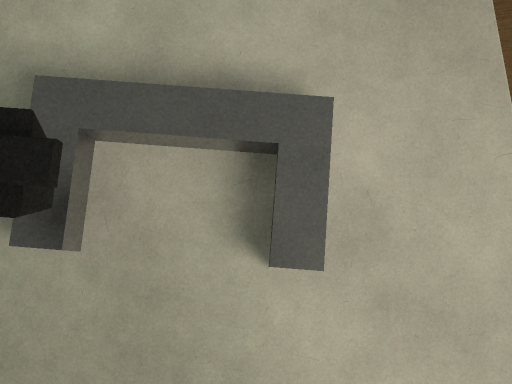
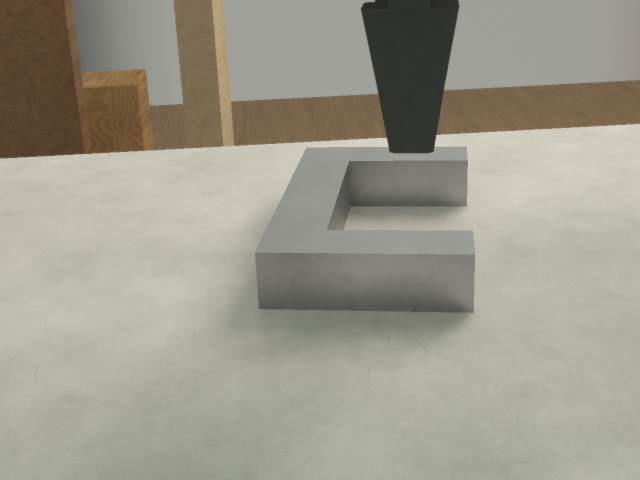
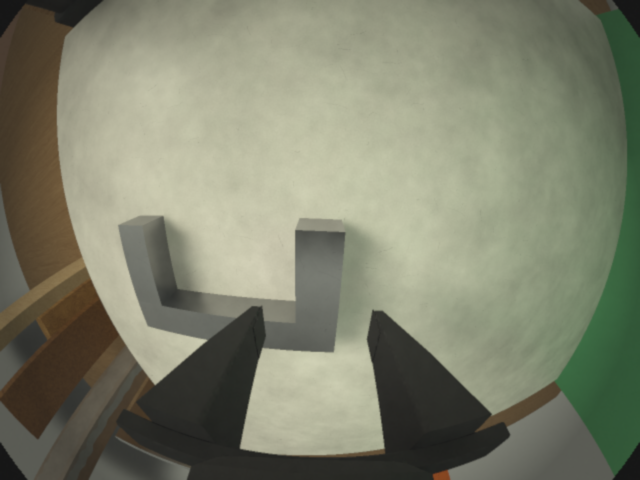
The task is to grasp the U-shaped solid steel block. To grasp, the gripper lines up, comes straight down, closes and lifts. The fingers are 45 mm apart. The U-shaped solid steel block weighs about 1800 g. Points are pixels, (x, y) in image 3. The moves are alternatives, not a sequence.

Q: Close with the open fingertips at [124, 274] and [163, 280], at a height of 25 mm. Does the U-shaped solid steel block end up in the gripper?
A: No.

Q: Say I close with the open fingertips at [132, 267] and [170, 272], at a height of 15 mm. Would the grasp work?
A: No
